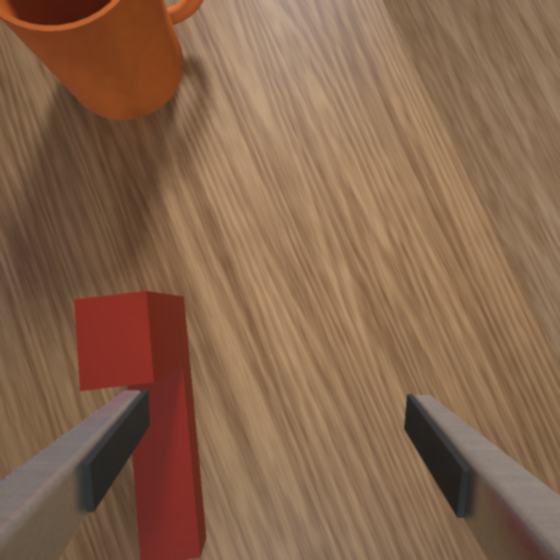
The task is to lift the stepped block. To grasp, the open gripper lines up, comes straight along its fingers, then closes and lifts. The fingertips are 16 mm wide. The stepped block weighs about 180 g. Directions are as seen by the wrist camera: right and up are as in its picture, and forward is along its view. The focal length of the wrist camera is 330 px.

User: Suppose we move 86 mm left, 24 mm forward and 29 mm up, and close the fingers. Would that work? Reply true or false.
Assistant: false
